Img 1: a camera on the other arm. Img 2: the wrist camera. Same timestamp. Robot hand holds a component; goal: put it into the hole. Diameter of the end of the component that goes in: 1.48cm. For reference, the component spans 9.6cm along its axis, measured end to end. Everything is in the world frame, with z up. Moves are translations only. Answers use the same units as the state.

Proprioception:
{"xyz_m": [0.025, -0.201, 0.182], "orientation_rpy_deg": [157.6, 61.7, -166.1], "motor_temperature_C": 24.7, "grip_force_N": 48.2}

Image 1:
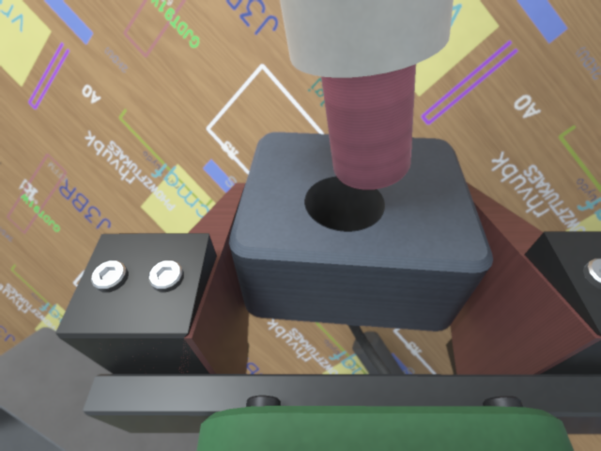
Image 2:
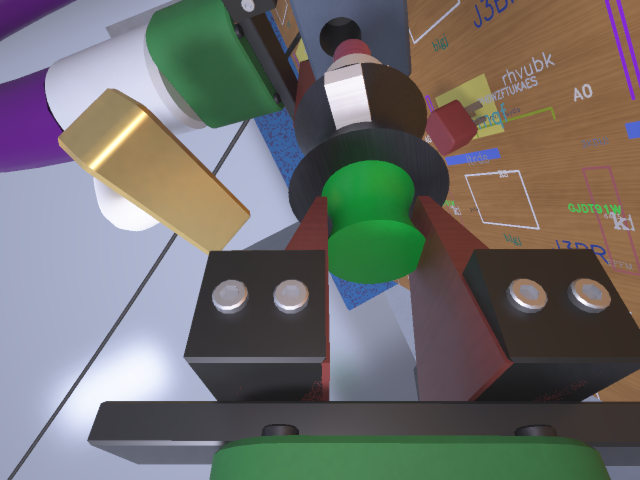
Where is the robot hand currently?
[0.025, -0.201, 0.182]
